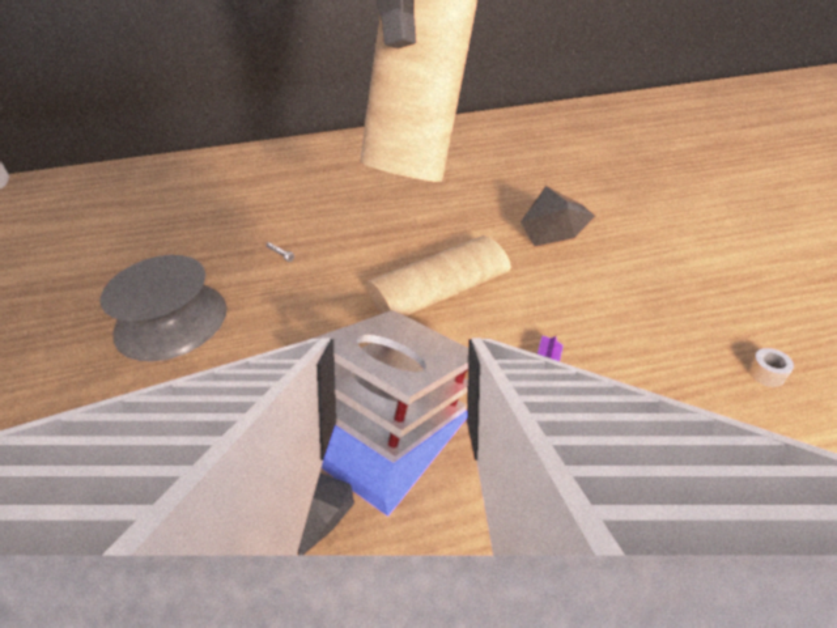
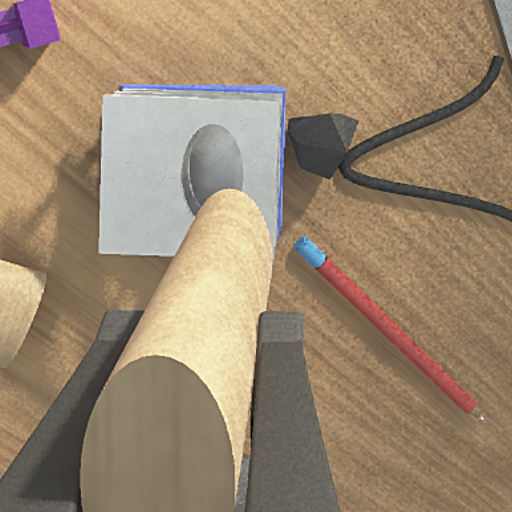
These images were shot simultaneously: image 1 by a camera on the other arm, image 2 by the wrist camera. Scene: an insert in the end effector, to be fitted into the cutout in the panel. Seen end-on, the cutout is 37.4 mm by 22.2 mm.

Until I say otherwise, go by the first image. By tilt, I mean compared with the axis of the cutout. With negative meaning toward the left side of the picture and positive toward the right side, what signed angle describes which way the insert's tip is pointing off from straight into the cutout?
+2.2°
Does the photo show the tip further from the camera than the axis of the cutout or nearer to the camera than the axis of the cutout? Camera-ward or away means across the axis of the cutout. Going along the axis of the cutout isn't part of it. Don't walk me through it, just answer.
Nearer
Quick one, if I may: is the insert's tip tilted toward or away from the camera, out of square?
Toward
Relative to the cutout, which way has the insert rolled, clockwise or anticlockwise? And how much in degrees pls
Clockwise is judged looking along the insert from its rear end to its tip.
Anticlockwise, 1.5°
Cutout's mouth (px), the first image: (391, 352)
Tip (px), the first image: (400, 170)
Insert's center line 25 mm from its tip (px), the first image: (411, 102)
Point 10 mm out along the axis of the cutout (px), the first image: (395, 333)
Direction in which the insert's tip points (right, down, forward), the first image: [-0.18, 0.92, 0.34]
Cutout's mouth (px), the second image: (212, 176)
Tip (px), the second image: (229, 260)
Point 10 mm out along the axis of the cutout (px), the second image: (208, 181)
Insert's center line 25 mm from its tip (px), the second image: (216, 300)
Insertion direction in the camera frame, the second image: [0.00, -0.03, 1.00]
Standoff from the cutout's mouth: 82.9 mm
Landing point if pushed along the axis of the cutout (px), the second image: (253, 191)
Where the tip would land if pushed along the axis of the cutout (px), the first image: (362, 357)
